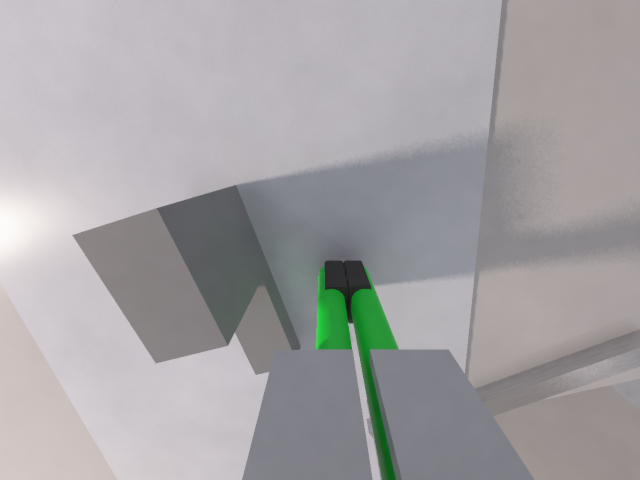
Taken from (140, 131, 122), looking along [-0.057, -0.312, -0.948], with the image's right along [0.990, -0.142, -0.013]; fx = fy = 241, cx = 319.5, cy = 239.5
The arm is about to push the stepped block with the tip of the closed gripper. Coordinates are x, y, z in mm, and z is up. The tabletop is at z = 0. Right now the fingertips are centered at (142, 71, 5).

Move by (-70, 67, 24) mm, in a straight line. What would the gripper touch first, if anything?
The stepped block

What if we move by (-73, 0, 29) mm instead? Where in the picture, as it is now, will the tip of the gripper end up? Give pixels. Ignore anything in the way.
(181, 328)

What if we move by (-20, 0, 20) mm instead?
(304, 300)

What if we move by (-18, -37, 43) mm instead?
(318, 406)

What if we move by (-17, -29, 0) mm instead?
(318, 324)
